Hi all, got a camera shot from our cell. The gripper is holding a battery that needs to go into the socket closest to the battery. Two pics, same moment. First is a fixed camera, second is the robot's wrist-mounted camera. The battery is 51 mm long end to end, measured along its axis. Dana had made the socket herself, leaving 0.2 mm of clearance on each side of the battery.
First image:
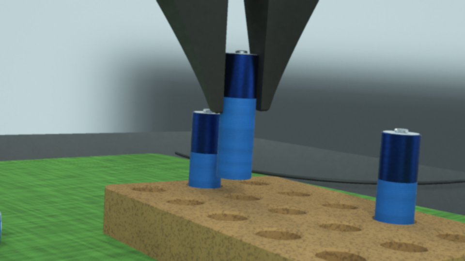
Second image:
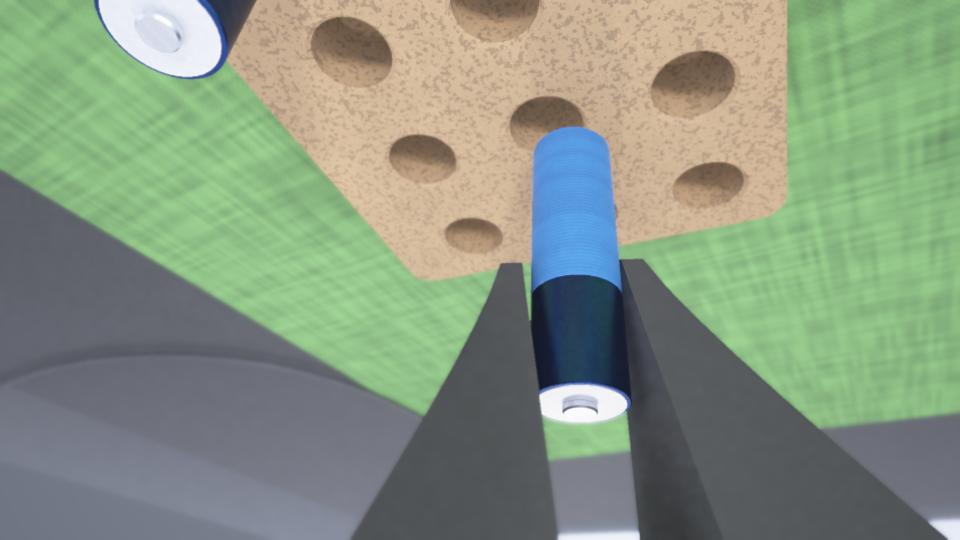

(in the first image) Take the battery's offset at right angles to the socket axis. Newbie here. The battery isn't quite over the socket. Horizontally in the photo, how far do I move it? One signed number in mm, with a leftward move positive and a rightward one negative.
-4 mm
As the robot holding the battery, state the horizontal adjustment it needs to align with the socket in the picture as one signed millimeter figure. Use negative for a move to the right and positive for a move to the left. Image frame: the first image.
-4 mm
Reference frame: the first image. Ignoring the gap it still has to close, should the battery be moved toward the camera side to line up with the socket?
No
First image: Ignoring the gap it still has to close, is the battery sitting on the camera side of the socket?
Yes
